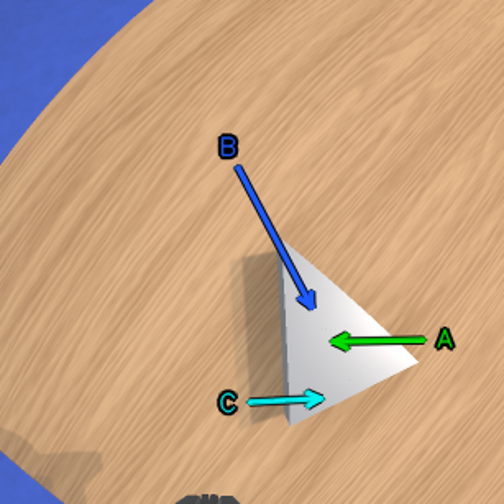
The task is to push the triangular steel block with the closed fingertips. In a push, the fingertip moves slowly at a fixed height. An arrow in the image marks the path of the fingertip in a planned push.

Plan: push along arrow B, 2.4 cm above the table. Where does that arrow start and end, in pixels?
From [237, 167] to [311, 307]

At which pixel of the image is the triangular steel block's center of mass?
[326, 341]

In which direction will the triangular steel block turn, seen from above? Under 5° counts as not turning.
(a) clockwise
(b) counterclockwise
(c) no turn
c
